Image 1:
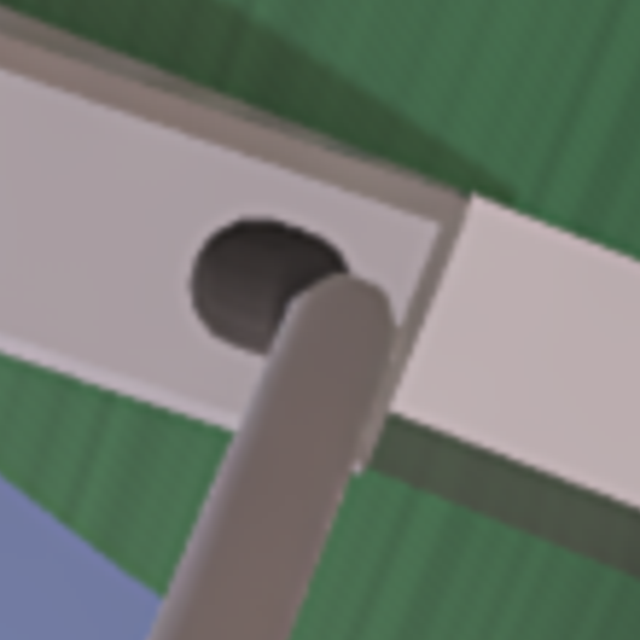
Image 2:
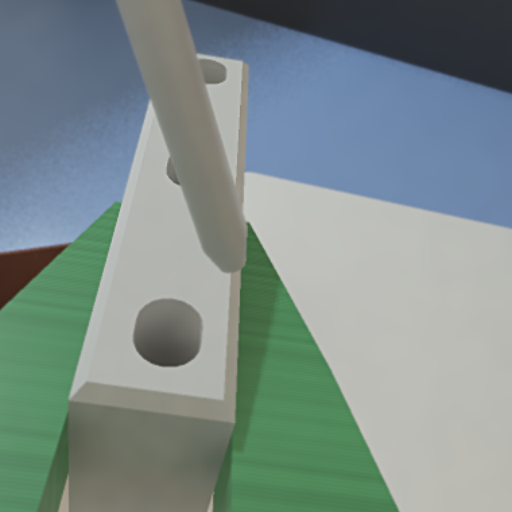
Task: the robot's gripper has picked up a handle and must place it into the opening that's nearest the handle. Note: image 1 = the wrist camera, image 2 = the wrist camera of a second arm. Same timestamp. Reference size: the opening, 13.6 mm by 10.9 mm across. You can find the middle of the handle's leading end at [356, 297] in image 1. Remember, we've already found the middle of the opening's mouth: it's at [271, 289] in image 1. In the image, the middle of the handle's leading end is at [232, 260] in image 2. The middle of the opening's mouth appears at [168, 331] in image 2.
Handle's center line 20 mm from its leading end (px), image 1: [287, 468]
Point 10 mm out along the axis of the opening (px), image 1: [273, 325]
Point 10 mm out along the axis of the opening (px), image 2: [175, 289]
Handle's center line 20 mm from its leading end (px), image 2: [190, 127]
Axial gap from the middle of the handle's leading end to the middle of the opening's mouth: 21.3 mm
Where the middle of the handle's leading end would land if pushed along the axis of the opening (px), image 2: [210, 356]
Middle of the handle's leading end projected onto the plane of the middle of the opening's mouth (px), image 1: [345, 224]
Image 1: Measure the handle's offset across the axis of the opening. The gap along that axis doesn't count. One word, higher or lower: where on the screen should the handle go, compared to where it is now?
lower
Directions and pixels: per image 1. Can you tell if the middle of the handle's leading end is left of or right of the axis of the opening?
Right
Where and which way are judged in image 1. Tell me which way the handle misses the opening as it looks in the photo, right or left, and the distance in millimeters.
Right, 5.7 millimeters
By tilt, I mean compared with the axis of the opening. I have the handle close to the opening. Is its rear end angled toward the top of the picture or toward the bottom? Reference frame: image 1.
Bottom
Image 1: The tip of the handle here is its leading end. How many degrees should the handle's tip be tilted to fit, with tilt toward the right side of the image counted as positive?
-15°
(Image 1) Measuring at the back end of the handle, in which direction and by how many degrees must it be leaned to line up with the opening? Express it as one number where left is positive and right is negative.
-15°
